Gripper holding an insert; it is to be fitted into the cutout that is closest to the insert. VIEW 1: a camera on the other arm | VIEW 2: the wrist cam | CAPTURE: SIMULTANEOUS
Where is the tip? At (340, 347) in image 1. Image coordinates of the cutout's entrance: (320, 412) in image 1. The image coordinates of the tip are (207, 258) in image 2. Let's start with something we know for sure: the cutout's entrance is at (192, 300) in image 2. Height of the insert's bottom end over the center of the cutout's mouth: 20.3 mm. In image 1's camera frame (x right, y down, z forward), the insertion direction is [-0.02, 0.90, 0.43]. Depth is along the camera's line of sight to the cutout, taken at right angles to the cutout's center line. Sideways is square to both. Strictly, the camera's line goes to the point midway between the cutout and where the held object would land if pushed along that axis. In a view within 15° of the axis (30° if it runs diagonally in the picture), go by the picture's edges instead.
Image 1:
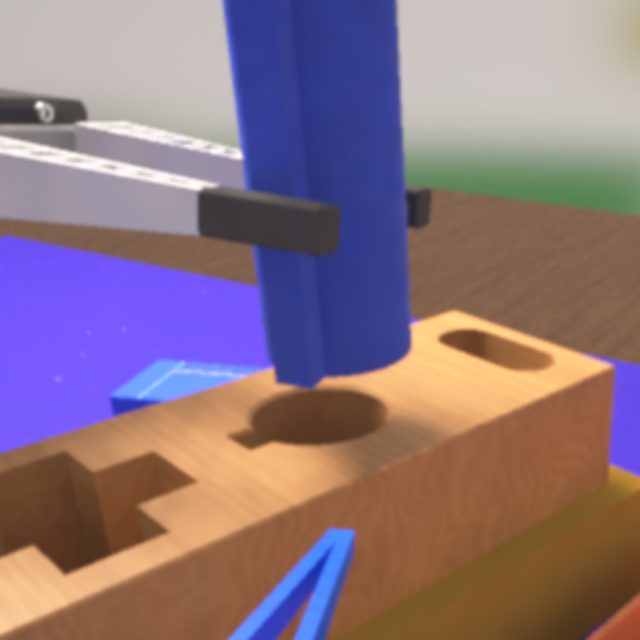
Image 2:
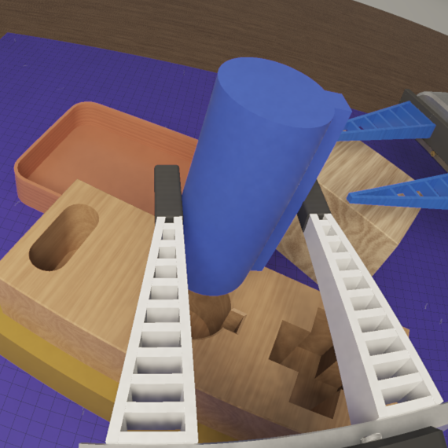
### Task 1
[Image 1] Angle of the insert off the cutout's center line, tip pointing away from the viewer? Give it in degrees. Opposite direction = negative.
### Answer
1.9

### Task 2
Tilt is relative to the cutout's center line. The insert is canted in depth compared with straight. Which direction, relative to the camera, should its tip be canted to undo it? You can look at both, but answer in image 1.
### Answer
Toward the camera

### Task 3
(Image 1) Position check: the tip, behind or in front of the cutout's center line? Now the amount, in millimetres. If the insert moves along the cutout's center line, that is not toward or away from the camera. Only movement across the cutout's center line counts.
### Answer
In front, 6 mm

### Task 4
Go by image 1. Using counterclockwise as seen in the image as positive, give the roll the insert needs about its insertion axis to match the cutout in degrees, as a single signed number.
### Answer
-27.1

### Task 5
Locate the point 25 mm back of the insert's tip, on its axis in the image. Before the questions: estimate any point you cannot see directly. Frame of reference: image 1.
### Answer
(332, 248)

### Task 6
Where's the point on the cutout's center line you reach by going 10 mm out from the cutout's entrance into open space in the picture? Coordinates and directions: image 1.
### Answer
(317, 377)

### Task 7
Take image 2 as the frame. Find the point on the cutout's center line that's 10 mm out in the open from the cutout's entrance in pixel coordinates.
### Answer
(196, 288)

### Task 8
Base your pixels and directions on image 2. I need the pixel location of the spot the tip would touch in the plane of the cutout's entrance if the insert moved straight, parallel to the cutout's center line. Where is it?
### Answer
(196, 284)

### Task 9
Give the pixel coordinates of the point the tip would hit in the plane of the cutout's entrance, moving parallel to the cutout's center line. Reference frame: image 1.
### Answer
(345, 421)

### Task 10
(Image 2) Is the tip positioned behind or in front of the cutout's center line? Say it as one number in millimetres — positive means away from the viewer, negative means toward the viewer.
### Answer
9

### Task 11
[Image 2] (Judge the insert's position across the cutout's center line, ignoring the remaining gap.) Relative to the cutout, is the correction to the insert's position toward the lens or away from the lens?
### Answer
Toward the lens
